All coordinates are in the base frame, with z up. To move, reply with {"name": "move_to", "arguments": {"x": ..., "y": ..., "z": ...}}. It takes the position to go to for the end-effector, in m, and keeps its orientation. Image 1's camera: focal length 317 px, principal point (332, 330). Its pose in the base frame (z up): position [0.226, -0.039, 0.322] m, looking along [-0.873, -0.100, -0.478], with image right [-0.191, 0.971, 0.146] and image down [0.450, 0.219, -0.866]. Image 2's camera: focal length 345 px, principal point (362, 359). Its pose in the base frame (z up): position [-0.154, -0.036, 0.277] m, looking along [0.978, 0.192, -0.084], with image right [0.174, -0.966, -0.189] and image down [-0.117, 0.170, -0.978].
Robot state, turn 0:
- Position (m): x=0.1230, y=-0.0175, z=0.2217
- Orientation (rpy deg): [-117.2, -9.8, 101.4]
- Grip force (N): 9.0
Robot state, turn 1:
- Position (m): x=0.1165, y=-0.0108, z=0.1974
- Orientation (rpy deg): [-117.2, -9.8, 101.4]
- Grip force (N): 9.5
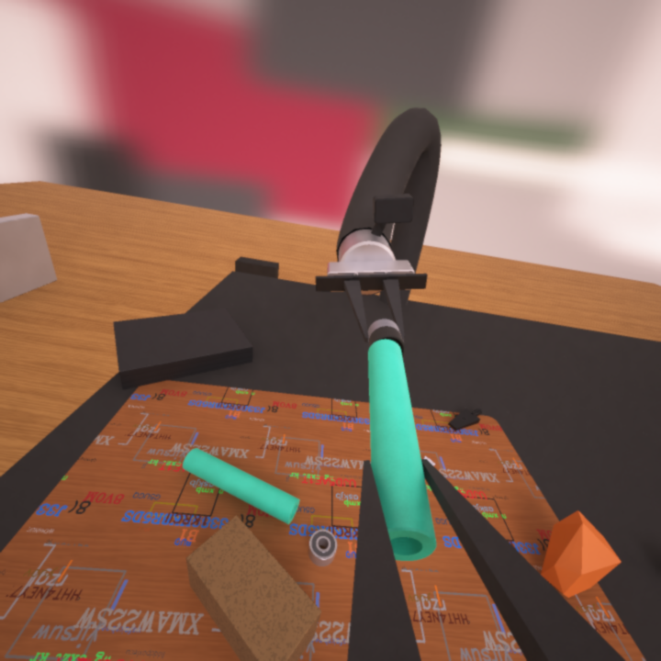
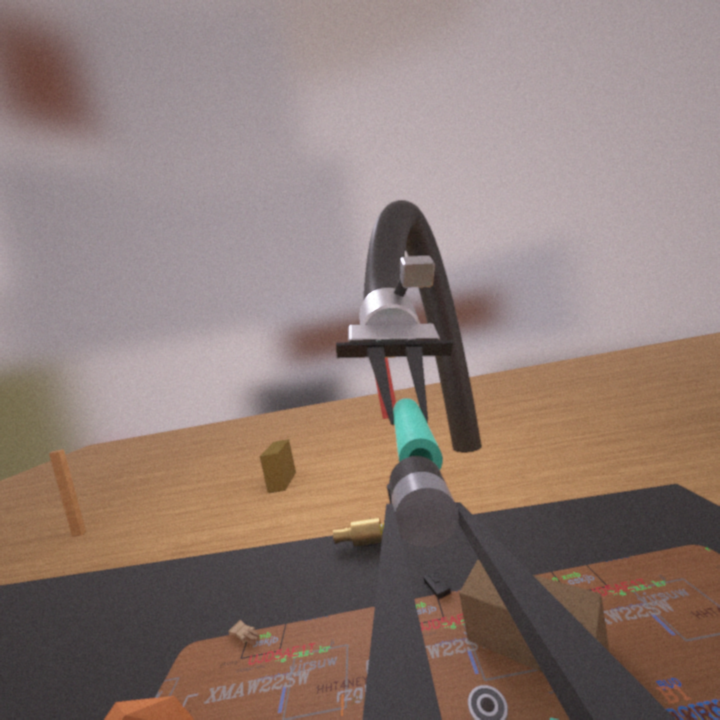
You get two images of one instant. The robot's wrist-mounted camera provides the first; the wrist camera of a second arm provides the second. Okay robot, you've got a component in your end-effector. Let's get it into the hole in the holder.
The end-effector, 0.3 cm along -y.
{"name": "move_to", "arguments": {"x": 0.1165, "y": -0.0138, "z": 0.1974}}
